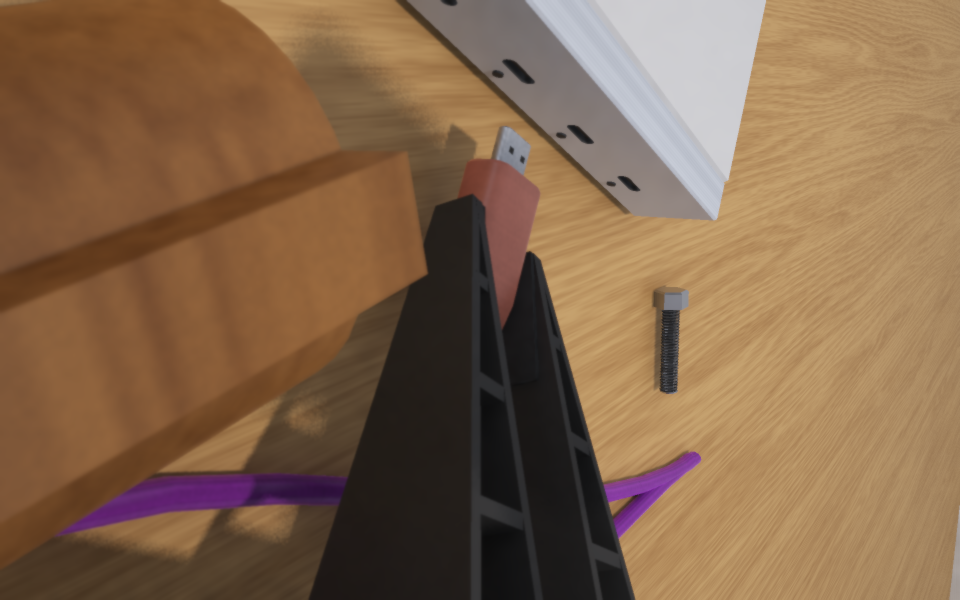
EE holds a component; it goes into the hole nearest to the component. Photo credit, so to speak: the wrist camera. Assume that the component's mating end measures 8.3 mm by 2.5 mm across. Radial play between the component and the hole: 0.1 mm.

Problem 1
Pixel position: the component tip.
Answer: (515, 136)

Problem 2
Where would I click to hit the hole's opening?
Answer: (518, 72)

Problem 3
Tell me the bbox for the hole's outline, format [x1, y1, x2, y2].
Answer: [502, 59, 534, 84]

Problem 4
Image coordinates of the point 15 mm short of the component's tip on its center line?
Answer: (493, 221)

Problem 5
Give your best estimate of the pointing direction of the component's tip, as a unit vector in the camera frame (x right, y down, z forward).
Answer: [0.25, -0.95, 0.17]

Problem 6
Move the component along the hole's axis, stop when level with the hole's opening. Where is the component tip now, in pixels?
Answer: (532, 71)

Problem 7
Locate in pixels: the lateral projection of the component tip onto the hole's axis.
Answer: (502, 135)

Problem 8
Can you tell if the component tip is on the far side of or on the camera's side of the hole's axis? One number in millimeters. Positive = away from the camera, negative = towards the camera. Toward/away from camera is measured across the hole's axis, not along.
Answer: -1

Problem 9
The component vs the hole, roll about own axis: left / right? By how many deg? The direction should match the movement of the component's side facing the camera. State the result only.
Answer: 0°

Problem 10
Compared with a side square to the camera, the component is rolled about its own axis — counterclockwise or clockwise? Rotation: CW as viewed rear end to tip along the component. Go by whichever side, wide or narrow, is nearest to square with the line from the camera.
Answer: counterclockwise

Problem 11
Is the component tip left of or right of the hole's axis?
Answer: right

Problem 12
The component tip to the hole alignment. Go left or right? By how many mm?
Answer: left, 2 mm
